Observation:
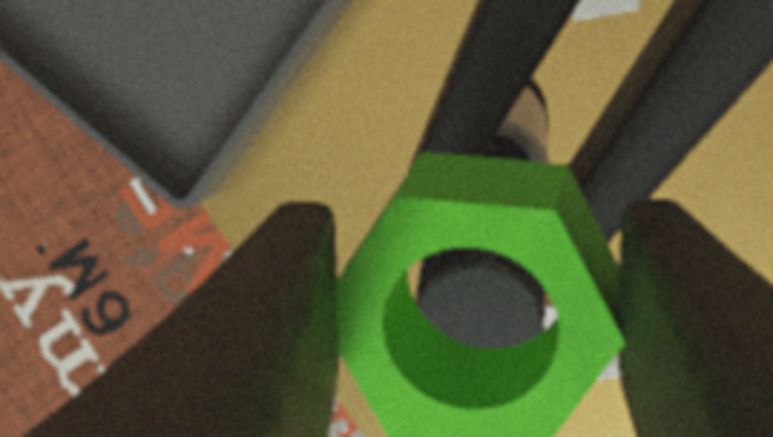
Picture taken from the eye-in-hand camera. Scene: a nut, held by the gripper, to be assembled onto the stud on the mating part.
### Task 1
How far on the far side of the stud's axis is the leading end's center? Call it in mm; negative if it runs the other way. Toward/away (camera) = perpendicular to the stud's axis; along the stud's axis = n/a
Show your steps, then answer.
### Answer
Leading end at (488, 273), stud at (478, 327)
Gap along the axis ≈ 12.4 mm
Pushed straight on, it lands at (490, 224)
Its miss has a component of 103.8 px towards the camera
Scale that way ≈ 11.01 px/mm
Offset = 103.8 / 11.01 = 9.4 mm
Answer: -9.4
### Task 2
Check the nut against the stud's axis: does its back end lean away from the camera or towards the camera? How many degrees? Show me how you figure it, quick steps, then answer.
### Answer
If it were straight, the nut would be seen about 20° from end-on
It's seen about 24° from end-on
Its back end leans 24 - 20 = 4° away from the camera, so its leading end points towards the camera
Answer: Away, 4°
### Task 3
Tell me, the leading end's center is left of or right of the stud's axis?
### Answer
Right
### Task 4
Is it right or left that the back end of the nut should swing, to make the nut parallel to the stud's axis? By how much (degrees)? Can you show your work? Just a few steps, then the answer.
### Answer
Leading end at (488, 273)
10 mm back along its center line: (470, 328)
If it were straight, that would be at (486, 320)
The difference has a component of 15.1 px left
At about 13.97 px/mm, that's 15.1 / 13.97 = 1.1 mm
Its back end leans asin(1.1 / 10) = 6° that way, so its leading end points right
Answer: Right, 6°
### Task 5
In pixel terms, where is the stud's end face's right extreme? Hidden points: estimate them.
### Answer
(544, 330)
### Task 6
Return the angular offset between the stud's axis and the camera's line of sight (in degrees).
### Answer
22°
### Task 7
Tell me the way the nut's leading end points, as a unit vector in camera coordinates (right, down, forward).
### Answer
[0.07, -0.30, 0.95]
